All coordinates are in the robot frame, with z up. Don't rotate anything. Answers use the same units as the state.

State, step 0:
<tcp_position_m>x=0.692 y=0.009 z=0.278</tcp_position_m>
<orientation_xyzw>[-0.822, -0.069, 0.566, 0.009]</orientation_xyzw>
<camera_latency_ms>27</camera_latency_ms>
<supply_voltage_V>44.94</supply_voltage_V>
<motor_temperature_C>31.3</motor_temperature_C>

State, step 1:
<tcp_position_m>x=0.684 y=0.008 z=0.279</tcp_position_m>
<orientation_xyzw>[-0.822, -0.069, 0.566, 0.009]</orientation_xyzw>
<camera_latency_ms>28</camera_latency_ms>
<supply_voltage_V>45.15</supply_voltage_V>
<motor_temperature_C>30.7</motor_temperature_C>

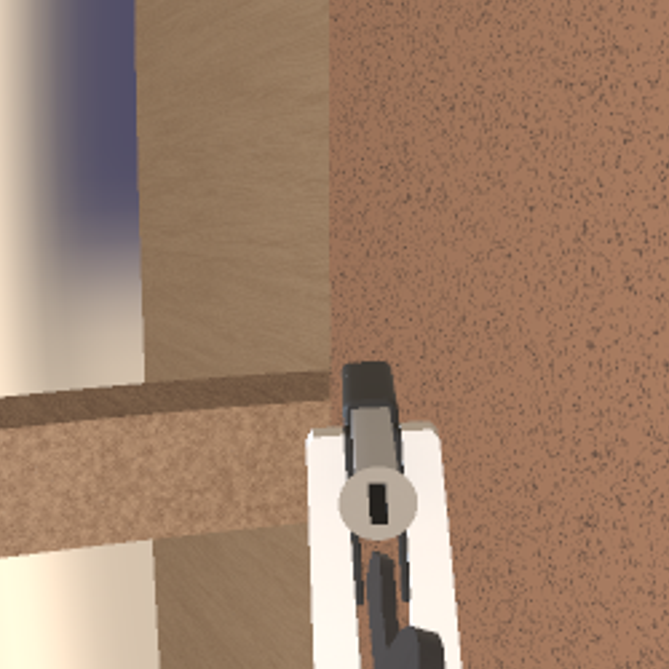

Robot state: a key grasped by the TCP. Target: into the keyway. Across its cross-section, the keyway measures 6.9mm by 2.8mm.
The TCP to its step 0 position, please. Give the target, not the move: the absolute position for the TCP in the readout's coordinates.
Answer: x=0.692 y=0.009 z=0.278
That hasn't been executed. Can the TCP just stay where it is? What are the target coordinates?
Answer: x=0.684 y=0.008 z=0.279
